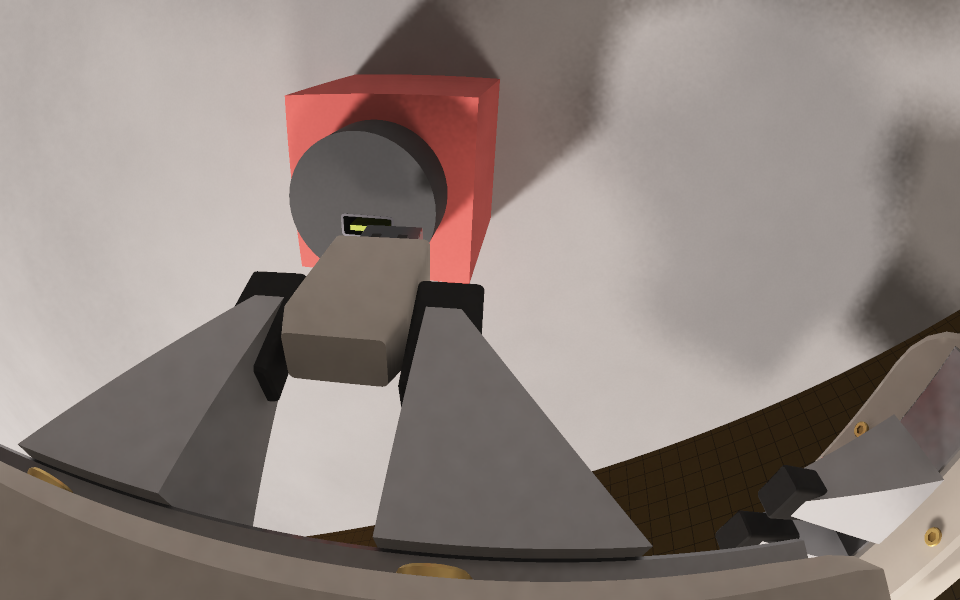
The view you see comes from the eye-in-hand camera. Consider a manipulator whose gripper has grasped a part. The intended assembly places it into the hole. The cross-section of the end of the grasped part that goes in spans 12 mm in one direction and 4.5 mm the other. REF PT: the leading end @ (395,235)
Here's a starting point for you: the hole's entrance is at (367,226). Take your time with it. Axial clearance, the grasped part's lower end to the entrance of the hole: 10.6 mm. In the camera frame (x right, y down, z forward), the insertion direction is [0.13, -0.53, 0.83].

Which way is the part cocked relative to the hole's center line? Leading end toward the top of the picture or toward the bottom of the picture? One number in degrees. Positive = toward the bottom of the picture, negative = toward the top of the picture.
2
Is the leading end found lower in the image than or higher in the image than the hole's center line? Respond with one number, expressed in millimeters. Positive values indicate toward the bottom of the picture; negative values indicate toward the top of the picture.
-2.8
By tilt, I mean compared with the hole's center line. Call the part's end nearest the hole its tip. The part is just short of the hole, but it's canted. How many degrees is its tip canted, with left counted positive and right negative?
+6°
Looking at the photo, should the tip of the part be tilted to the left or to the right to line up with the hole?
To the right.
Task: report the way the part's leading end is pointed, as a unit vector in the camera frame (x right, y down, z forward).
[0.03, -0.51, 0.86]
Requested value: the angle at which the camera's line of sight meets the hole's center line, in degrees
31
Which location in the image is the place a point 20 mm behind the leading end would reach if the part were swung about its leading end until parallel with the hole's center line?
(362,282)
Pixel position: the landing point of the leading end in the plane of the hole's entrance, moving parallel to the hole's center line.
(408,217)
